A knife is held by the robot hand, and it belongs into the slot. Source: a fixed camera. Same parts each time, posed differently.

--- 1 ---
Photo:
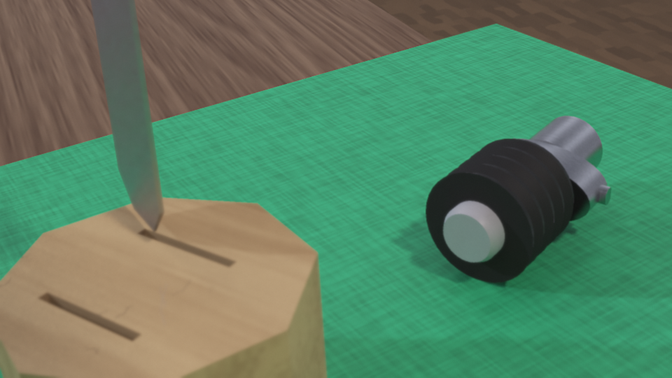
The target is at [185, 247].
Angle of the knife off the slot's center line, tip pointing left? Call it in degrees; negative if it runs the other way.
1
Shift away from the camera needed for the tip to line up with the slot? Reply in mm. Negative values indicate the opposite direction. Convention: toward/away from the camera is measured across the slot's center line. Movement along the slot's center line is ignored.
-11.2

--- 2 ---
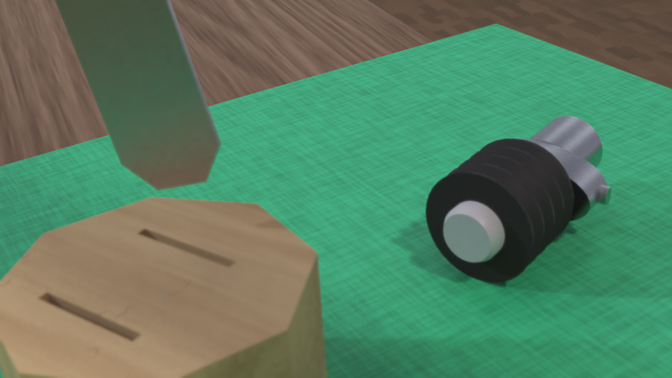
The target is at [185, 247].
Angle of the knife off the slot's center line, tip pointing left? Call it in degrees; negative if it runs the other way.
-12
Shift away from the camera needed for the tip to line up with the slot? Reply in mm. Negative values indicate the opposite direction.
-7.5

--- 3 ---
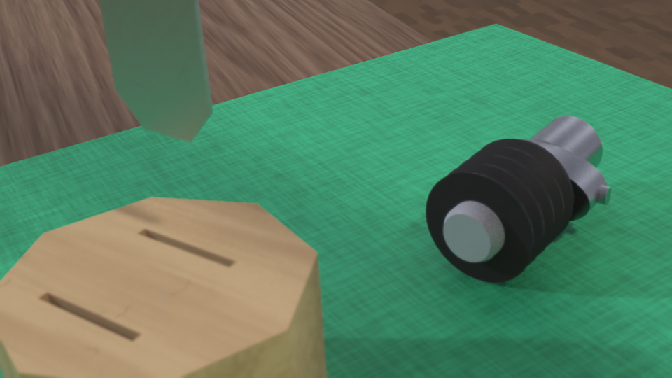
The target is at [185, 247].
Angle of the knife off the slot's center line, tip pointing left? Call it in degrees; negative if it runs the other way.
0
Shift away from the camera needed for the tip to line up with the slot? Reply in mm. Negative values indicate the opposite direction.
0.0

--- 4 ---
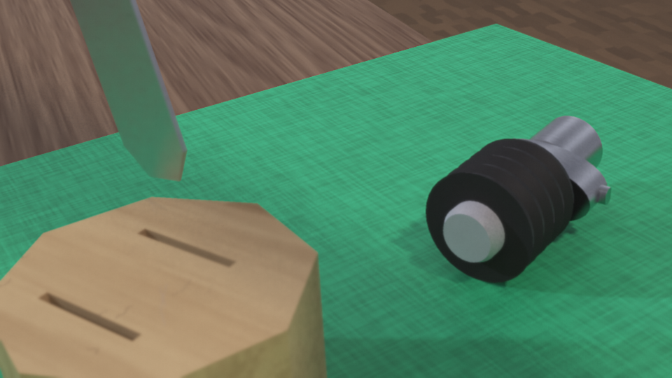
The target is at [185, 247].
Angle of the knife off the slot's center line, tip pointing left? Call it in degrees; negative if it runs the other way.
-10
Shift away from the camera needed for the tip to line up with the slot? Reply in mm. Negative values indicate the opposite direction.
-16.6

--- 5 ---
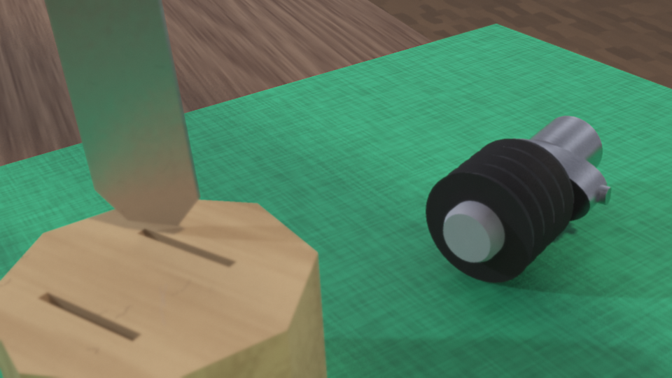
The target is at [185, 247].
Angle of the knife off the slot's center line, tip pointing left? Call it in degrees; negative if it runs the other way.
-3
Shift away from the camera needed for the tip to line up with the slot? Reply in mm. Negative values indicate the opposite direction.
-8.0

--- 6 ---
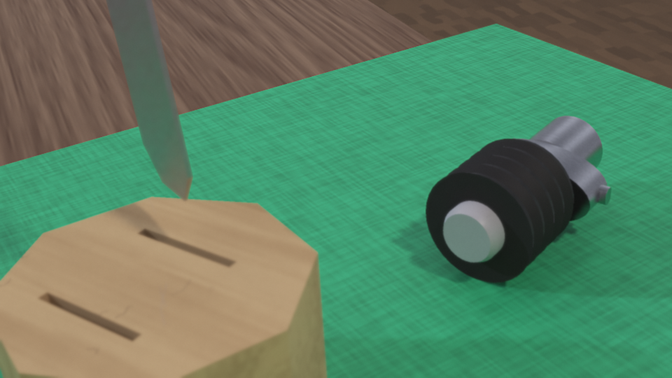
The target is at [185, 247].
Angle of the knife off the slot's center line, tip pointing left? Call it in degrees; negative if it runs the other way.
-4
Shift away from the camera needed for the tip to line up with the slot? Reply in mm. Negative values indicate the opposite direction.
-3.0

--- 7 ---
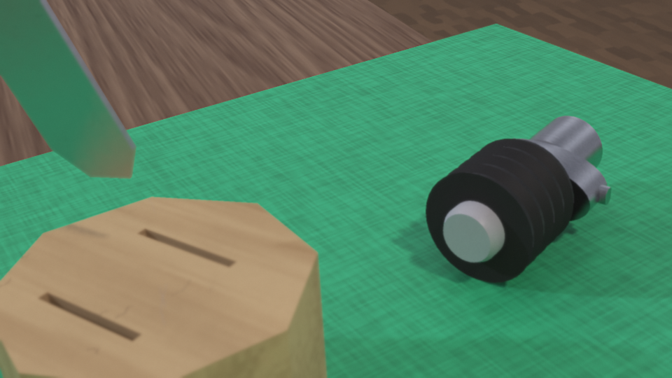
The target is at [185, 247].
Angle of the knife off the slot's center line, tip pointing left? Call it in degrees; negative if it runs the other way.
-19
